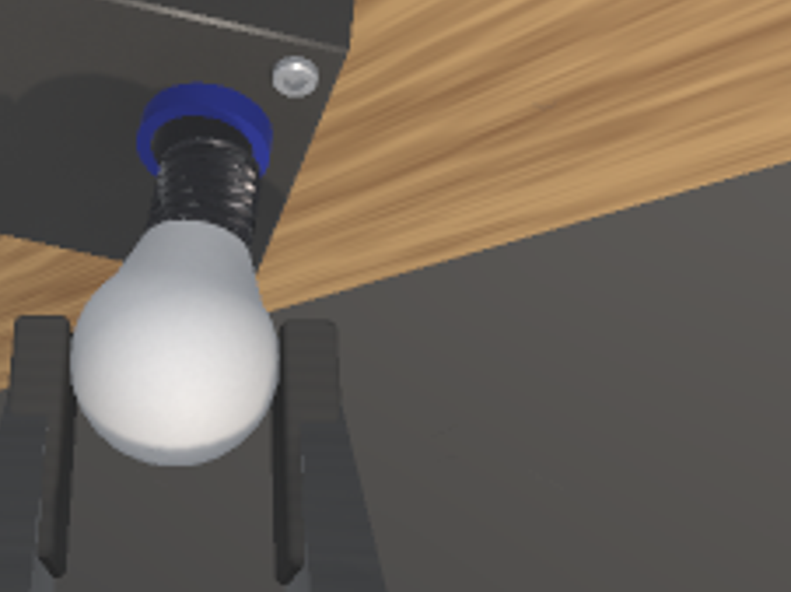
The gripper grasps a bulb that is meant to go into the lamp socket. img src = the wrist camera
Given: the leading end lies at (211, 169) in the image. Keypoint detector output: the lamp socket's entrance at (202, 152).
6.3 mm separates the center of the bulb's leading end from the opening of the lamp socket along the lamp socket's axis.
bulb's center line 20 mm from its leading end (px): (187, 293)
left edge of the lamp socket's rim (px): (150, 142)
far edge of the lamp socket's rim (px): (195, 184)
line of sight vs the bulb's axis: 50.4°
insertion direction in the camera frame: [0.19, -0.83, 0.53]
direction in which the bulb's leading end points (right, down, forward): [0.19, -0.83, 0.53]
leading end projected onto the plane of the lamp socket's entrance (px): (218, 134)
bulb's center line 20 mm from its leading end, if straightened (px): (187, 293)

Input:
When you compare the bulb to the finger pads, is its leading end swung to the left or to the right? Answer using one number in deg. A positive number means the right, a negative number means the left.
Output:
8.9

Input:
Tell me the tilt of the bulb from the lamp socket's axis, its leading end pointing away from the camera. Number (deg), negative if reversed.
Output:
0.0

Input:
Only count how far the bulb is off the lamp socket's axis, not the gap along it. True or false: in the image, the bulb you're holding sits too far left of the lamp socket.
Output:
False

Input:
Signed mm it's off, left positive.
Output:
-1.8 mm

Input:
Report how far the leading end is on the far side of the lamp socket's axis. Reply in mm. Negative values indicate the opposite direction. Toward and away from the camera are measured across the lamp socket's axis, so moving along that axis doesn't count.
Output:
-4.4

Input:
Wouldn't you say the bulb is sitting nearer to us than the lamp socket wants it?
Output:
Yes
